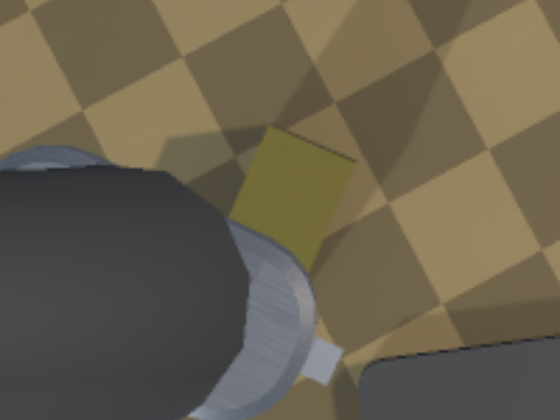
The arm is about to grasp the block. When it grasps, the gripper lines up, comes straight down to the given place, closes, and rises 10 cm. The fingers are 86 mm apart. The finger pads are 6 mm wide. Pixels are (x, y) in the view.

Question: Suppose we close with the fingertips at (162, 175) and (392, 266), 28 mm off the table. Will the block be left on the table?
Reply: No
